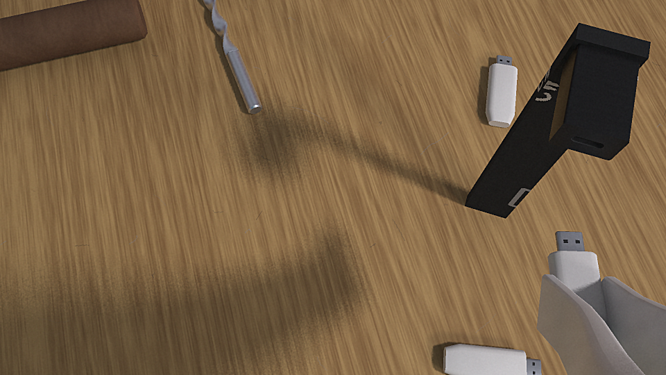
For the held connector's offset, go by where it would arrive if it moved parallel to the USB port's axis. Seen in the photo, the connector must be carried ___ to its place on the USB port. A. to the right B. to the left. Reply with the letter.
A

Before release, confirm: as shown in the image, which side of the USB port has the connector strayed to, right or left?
Left

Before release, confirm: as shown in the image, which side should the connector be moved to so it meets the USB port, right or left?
Right

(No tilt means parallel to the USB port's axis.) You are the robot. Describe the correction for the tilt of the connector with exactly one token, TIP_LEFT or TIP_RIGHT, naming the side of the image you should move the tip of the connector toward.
TIP_RIGHT

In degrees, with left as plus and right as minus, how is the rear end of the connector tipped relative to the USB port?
-16°

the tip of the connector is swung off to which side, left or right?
left

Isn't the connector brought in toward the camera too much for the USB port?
No

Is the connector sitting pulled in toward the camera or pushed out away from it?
Pushed out away from the camera, 34 mm.

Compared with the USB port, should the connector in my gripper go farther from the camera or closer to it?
It should go closer to the camera.
